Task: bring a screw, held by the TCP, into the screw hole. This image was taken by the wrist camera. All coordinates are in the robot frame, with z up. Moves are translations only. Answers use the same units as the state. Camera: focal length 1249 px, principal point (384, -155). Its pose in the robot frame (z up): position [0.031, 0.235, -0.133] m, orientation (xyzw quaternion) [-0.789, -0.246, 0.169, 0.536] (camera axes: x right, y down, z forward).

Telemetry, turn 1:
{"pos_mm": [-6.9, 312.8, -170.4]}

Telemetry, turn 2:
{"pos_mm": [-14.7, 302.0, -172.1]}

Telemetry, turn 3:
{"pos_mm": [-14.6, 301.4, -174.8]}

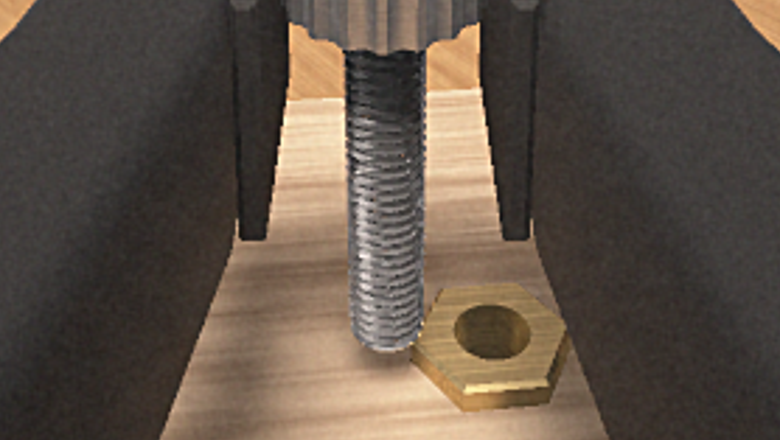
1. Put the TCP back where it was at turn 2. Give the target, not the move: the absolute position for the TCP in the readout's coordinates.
[-14.7, 302.0, -172.1]
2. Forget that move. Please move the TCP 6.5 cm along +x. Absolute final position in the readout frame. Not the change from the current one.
[50.4, 301.4, -174.8]
